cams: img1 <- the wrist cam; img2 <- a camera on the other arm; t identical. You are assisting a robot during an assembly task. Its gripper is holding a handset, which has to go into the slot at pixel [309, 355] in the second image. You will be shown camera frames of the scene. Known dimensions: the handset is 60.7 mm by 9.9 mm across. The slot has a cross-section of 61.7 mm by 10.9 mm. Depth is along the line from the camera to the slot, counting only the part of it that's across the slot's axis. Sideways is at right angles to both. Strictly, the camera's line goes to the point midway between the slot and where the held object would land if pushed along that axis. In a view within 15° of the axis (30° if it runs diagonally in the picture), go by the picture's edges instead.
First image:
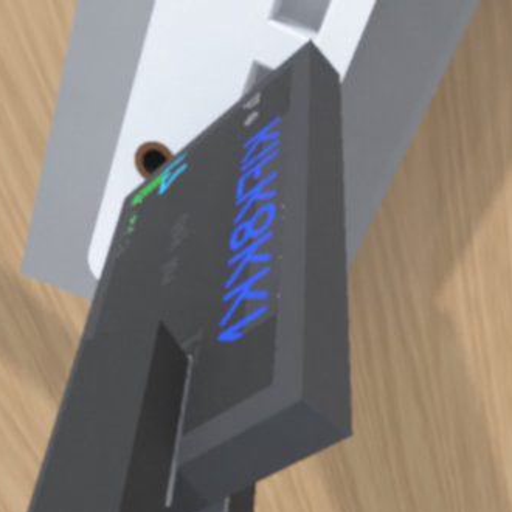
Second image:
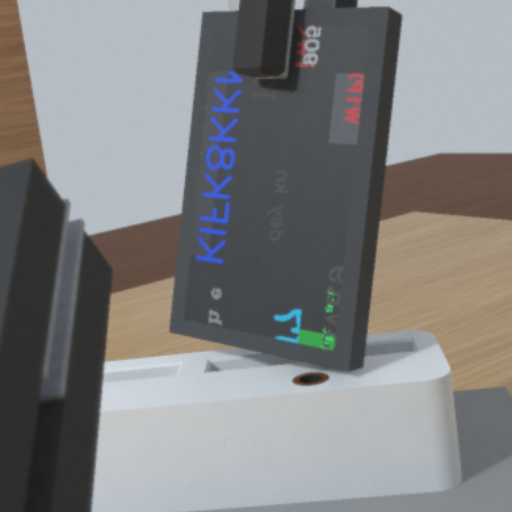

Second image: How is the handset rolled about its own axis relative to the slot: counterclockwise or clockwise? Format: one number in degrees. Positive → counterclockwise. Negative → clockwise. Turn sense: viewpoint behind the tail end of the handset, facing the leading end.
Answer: -28
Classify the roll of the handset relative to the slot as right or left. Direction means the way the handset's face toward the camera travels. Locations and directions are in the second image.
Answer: Left
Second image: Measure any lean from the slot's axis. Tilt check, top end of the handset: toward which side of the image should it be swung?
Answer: Left
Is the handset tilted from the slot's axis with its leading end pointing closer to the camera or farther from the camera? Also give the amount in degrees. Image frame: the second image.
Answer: 8 degrees closer
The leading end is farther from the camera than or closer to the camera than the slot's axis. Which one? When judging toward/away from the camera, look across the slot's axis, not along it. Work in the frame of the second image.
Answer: Closer
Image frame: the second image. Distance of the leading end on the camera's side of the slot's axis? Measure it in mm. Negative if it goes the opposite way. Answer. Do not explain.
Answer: 5.3
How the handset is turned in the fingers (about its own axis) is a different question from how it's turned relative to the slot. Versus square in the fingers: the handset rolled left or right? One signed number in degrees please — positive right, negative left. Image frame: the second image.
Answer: 19
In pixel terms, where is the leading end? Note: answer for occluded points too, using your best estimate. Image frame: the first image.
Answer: (224, 139)
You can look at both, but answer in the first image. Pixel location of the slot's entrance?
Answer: (232, 195)
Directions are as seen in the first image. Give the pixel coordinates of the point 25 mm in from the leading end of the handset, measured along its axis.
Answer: (214, 201)
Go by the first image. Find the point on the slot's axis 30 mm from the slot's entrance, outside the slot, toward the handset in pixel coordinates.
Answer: (211, 239)
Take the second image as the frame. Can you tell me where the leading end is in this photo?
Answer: (261, 349)
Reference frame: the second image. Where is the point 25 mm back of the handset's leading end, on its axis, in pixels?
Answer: (270, 265)
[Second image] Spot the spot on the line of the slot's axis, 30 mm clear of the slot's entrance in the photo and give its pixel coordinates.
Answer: (296, 258)
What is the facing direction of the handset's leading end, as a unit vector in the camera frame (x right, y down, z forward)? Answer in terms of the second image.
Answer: [-0.10, 0.99, 0.03]
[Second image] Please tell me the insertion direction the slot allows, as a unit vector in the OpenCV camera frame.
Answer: [0.14, 0.98, 0.16]
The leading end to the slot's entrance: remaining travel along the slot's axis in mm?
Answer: 5.3 mm
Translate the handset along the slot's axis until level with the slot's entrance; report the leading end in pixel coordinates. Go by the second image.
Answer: (263, 366)
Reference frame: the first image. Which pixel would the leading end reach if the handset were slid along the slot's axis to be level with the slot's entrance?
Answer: (228, 134)
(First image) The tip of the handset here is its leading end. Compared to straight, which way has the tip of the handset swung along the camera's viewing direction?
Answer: Toward the camera
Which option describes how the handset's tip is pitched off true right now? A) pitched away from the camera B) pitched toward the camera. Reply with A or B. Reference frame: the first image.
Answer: B
